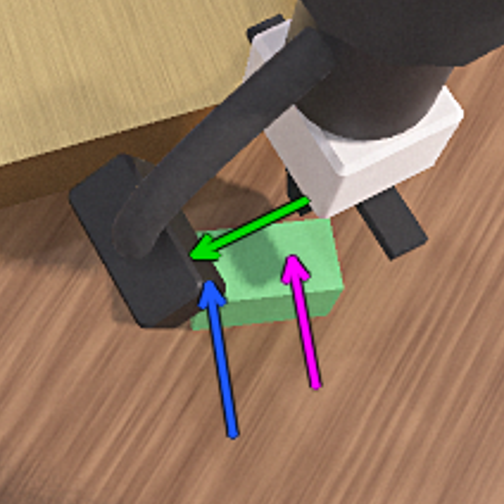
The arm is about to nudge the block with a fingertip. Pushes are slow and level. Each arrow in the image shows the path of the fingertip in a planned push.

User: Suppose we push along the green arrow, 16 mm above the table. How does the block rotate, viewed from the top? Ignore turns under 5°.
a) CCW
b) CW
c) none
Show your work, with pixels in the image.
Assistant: The push goes from [305, 200] to [194, 255].
In the image, it goes mostly left.
The center of mass is at [259, 275].
The push's line passes above the center of mass.
Pushing left, above the center of mass, turns it counterclockwise.
Answer: a
